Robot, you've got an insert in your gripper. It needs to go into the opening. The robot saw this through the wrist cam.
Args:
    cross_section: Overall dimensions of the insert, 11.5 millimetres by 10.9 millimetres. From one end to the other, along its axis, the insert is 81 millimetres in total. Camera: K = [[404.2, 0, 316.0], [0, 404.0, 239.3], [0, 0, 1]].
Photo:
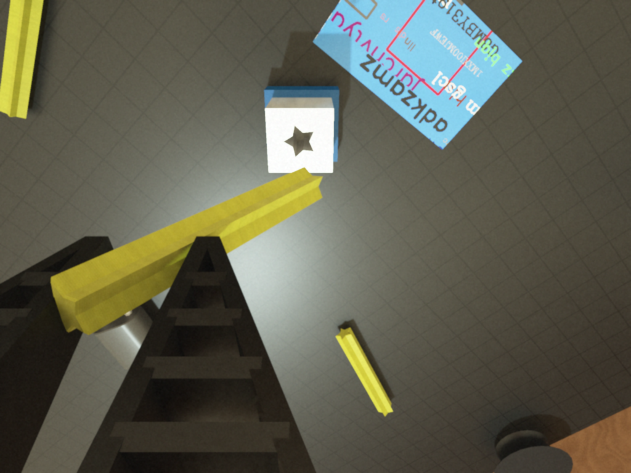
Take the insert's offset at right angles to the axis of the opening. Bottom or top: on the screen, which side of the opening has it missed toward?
bottom
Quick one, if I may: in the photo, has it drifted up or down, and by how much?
Down, 2.2 mm
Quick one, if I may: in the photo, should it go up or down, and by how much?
Up, 2.2 mm
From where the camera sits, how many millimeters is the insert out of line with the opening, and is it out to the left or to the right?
4.9 mm, to the right
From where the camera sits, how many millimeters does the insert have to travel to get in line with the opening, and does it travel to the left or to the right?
4.9 mm, to the left
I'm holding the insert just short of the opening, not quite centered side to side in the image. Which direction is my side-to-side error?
Rightward.
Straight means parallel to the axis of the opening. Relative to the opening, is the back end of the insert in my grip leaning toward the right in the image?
No
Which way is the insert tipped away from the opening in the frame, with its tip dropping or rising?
dropping
